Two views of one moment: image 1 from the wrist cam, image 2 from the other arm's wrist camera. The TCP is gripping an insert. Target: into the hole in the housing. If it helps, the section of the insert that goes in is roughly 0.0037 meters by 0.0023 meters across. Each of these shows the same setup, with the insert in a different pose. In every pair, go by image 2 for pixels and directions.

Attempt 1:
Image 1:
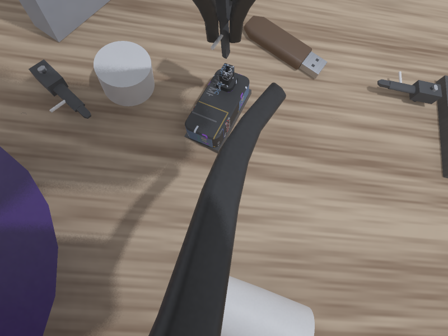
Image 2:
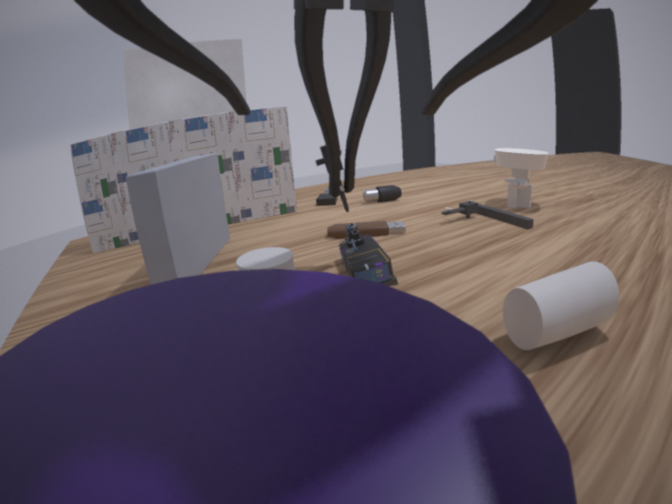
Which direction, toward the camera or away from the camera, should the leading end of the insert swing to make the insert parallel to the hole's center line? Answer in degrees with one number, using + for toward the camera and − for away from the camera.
0.0

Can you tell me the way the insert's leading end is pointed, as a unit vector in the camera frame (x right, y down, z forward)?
[0.28, 0.89, 0.37]

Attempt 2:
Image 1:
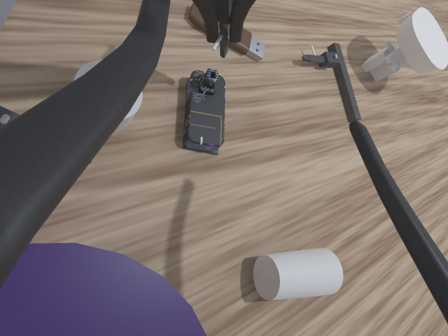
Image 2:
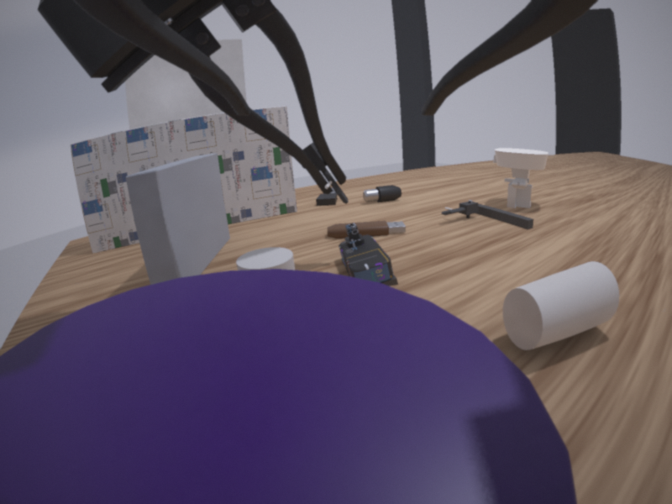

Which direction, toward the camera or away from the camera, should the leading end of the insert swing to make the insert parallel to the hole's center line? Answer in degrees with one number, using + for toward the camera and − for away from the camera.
-3.7

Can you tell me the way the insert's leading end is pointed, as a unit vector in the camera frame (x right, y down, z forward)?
[0.57, 0.77, 0.26]
